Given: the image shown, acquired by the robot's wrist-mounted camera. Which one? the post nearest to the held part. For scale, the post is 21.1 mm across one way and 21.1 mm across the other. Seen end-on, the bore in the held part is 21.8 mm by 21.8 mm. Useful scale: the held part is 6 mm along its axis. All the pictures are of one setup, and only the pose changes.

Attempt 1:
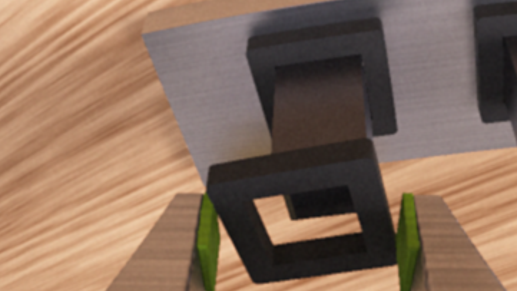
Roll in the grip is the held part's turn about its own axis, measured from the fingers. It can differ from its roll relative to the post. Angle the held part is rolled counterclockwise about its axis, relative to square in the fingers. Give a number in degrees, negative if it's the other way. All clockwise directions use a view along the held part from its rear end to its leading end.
14
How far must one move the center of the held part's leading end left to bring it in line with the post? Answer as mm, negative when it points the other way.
-4.2
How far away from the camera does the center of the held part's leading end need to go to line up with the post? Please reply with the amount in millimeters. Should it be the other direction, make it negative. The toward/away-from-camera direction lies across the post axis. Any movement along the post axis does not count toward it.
1.5
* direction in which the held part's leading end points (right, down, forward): [0.02, -0.78, 0.62]

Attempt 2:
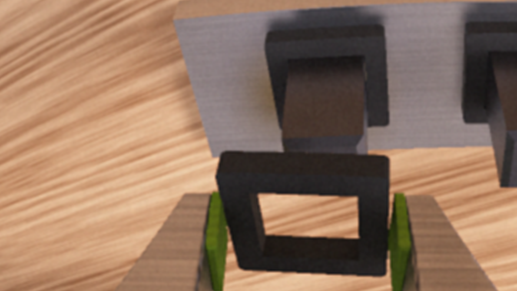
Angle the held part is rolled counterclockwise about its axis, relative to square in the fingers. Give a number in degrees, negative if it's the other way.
4
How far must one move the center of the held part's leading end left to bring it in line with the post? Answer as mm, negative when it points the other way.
-3.4
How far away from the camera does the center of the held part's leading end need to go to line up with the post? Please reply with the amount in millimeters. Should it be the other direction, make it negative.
18.3
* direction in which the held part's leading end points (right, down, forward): [0.11, -0.81, 0.57]

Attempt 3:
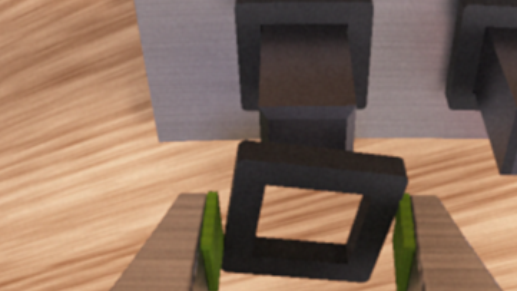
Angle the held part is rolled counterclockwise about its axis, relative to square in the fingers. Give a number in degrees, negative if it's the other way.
-10
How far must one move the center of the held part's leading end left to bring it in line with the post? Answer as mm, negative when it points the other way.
-0.3
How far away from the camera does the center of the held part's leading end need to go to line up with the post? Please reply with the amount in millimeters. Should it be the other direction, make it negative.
-5.5
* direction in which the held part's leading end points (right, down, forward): [-0.05, -0.76, 0.65]

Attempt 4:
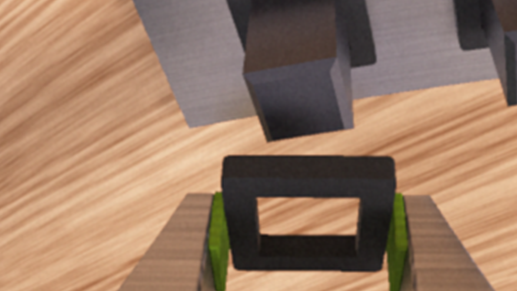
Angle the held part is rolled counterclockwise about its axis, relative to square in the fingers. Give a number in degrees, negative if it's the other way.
0
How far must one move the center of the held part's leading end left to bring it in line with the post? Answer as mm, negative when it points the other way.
2.2
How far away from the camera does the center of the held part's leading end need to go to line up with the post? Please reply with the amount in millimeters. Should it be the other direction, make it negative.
-11.5
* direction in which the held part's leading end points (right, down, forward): [0.01, -0.84, 0.54]
